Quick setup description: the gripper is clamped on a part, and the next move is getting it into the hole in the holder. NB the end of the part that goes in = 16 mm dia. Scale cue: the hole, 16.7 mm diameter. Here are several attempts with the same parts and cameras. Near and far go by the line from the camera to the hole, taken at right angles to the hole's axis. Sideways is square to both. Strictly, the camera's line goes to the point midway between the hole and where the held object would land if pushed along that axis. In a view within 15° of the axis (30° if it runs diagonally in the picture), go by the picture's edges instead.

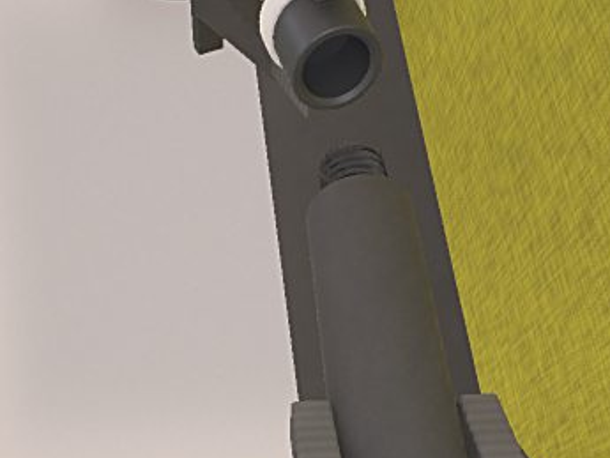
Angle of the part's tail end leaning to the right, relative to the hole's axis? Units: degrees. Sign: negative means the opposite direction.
-10.9

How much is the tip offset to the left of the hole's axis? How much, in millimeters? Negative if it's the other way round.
+7
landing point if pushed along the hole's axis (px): [328, 119]

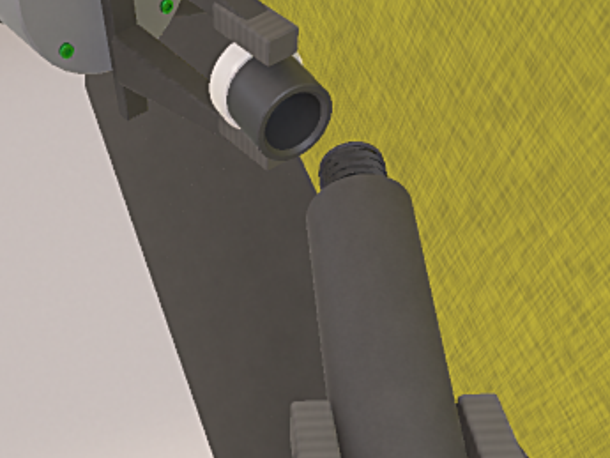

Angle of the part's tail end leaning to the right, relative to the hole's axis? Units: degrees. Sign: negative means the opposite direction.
-21.9

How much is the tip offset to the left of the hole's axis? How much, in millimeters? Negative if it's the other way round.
-3
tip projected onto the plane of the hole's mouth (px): [297, 108]

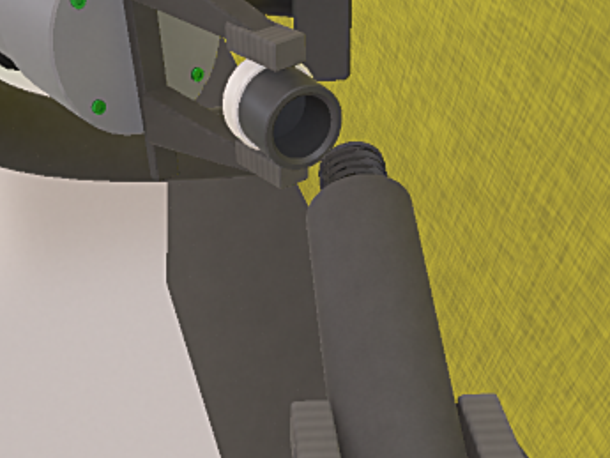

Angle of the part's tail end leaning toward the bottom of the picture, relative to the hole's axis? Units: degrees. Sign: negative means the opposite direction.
+26.8

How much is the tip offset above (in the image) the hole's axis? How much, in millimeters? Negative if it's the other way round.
0
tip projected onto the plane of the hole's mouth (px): [305, 129]

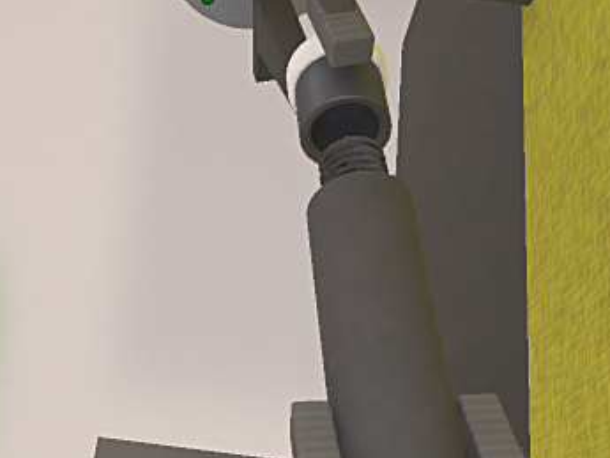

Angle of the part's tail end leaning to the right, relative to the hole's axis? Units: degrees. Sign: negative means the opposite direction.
-0.1

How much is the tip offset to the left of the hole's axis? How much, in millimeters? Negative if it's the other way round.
0
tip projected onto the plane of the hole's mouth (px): [346, 128]

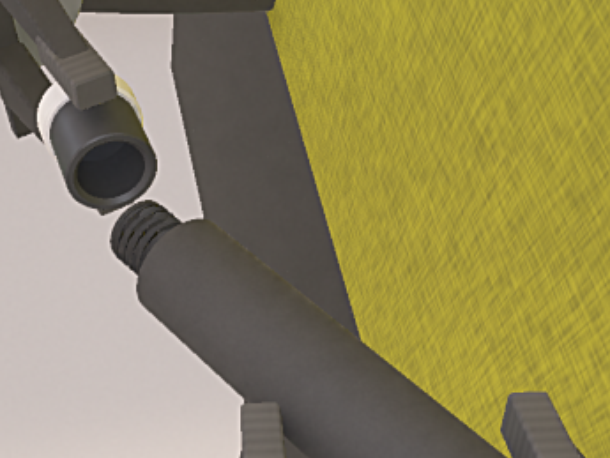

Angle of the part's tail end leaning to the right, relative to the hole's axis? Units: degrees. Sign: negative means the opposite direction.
+20.9

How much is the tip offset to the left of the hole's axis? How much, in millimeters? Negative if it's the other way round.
0
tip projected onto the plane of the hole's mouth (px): [115, 179]

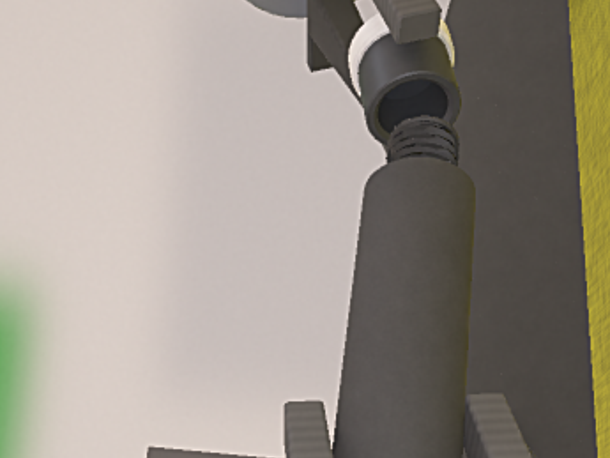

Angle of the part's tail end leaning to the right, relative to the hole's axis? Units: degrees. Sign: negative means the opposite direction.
-13.5

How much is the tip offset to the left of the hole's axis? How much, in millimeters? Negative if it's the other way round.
-1
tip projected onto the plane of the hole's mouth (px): [414, 102]

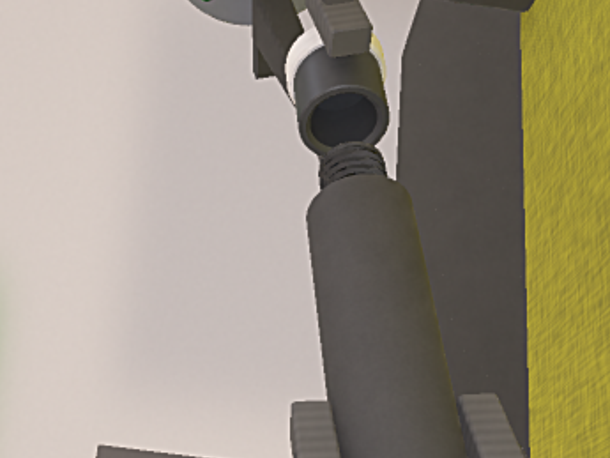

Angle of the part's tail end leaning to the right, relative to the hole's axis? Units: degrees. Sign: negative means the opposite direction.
0.0

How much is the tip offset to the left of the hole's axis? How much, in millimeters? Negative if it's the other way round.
0
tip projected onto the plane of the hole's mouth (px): [344, 124]

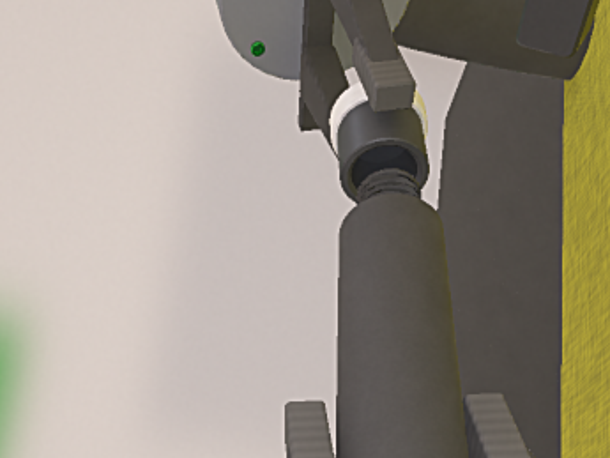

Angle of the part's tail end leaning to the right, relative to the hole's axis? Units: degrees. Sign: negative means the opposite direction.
-2.8

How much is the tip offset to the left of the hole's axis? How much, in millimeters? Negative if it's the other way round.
0
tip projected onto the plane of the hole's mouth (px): [385, 168]
